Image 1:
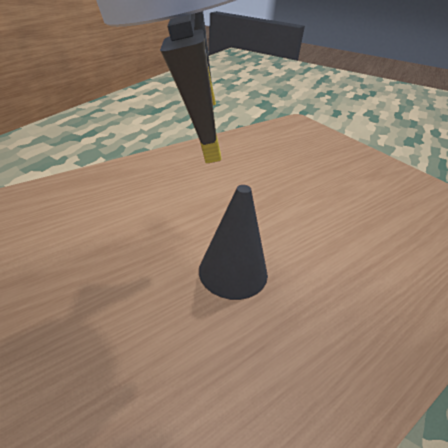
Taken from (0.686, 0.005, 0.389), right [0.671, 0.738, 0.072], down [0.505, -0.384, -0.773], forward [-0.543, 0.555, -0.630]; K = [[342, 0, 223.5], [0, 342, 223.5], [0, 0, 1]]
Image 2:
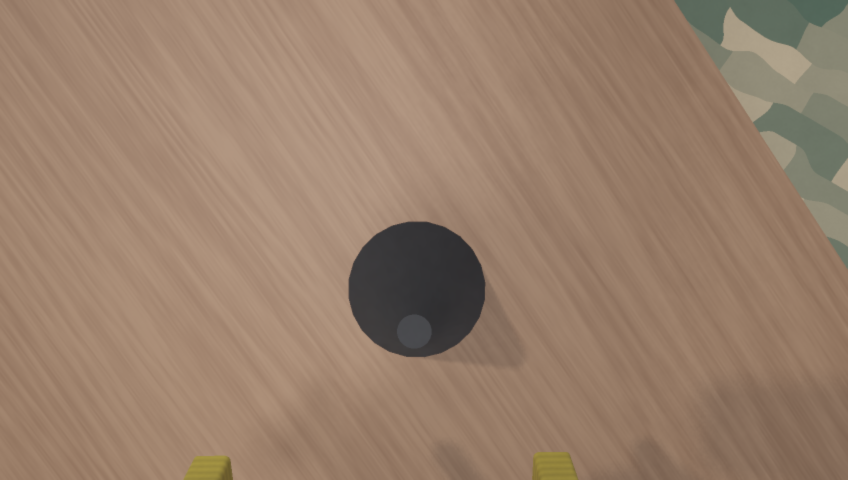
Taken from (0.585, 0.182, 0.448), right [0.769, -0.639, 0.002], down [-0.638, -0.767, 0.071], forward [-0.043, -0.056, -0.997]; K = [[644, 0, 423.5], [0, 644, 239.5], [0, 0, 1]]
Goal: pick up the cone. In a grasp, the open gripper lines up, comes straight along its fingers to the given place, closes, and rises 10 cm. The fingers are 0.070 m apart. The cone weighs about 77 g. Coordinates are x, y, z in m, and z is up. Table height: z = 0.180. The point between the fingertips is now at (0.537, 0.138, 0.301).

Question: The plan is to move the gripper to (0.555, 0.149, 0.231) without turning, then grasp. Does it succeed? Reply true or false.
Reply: true

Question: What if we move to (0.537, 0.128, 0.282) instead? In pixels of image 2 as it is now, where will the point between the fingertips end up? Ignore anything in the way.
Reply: (411, 465)

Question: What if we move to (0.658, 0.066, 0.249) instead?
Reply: (839, 329)
